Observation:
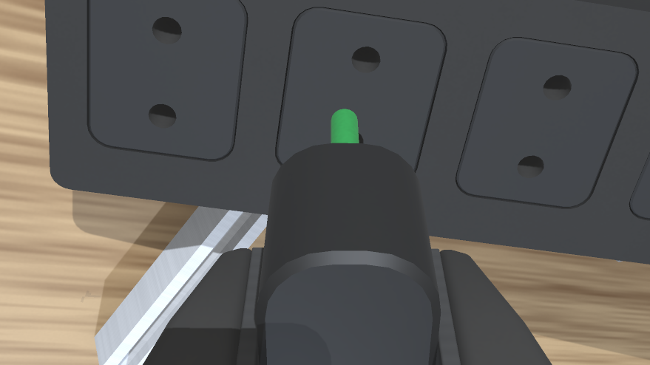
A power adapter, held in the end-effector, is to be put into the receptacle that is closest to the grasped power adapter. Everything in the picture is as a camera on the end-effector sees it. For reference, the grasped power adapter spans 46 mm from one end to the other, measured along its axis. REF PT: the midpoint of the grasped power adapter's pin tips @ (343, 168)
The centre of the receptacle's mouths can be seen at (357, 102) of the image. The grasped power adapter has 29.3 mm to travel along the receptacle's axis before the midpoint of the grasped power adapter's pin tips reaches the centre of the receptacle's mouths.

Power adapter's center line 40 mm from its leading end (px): (347, 328)
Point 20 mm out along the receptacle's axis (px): (360, 153)
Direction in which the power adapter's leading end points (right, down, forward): [-0.01, -0.51, 0.86]
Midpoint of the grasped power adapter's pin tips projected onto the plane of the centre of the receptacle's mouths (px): (342, 90)
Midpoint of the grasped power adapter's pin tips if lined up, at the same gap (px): (361, 181)
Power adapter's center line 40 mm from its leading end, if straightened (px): (345, 333)

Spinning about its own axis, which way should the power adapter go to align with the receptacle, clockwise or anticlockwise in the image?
It should go clockwise.

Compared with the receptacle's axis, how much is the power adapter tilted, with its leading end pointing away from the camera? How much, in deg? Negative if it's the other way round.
1

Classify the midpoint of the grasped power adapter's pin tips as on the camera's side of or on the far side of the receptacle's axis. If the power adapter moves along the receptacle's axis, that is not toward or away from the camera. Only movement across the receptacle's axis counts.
Camera's side

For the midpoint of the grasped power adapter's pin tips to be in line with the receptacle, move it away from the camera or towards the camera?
Away

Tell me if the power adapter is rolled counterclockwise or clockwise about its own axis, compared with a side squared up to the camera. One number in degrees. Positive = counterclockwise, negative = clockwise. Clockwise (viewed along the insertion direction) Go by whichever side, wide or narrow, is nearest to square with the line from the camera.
-2

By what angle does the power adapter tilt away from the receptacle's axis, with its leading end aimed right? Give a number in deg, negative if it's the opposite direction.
0

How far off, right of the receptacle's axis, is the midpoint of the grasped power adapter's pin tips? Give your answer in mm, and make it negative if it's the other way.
-3

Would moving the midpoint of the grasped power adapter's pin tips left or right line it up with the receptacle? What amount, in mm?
Right, 3 mm
